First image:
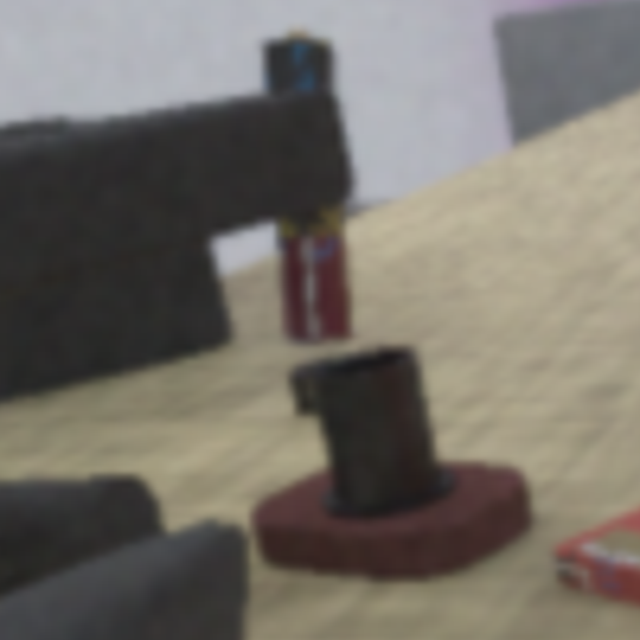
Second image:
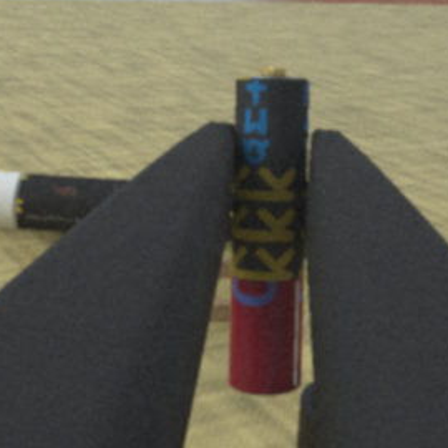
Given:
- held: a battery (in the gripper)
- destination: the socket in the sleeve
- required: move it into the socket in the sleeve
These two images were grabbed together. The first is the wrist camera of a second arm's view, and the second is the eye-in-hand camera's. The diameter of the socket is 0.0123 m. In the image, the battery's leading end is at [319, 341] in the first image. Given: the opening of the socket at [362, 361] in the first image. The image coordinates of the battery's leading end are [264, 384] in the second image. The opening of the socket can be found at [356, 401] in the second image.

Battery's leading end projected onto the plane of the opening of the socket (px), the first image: [321, 351]
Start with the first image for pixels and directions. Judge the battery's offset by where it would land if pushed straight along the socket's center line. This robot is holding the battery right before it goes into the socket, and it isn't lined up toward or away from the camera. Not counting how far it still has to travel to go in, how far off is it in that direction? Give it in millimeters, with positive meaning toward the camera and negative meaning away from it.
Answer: -12 mm
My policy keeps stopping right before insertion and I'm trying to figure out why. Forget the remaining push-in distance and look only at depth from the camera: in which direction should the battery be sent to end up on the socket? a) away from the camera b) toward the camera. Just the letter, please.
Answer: b
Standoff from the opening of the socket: 2 mm
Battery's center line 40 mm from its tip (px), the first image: [299, 68]
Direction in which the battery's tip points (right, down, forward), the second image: [-0.03, 1.00, 0.02]
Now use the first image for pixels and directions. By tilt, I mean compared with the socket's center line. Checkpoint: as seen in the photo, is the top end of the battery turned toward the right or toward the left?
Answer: right
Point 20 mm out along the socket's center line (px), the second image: [369, 269]
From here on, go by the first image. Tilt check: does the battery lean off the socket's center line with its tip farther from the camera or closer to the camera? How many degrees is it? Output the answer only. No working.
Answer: Closer, 7°
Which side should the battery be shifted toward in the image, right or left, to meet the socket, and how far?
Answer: Right, 6 mm
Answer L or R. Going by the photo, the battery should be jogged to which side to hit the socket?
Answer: R
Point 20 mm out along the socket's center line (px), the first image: [334, 224]
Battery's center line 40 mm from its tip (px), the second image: [272, 105]
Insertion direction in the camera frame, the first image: [0.14, 0.93, 0.33]
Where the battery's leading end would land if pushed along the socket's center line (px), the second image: [263, 394]
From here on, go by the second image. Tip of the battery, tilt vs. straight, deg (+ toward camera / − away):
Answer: 10°
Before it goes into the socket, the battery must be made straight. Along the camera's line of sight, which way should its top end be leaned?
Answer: Toward the camera
